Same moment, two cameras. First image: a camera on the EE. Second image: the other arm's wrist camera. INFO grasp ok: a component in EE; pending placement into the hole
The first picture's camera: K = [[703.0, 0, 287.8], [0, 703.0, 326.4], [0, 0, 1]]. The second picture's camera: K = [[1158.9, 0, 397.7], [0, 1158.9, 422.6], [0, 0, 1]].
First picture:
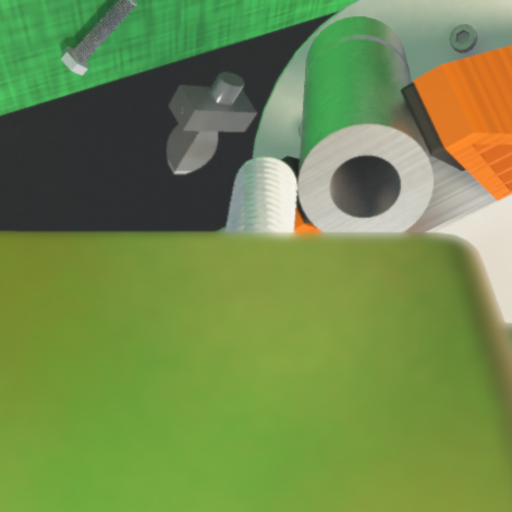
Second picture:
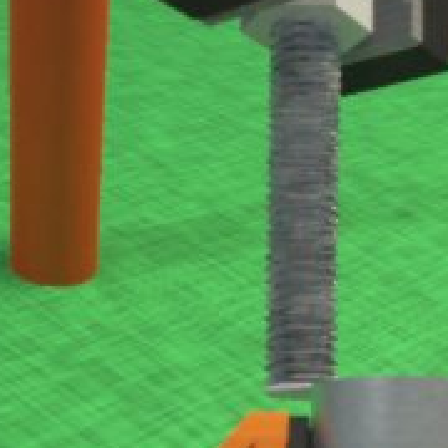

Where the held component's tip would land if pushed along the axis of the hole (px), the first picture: (266, 181)
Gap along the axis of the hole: 0.3 mm
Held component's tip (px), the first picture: (266, 183)
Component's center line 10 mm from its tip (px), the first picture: (260, 226)
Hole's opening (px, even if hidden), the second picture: (397, 388)

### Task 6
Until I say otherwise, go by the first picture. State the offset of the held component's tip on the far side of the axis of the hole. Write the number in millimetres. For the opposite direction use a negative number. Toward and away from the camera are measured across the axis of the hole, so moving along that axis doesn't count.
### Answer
-0.6

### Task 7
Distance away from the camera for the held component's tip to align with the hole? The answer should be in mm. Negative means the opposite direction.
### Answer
0.6
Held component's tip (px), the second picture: (300, 395)
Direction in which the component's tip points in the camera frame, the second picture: [0.00, 0.99, -0.12]
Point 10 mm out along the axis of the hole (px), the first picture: (368, 231)
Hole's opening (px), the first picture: (365, 187)
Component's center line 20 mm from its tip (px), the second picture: (303, 211)
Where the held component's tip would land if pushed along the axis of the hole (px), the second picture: (300, 398)

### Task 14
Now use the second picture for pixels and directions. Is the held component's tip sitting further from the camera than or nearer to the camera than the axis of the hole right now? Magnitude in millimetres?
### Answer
7.9 mm further

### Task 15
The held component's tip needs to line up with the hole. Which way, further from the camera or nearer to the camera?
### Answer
Nearer
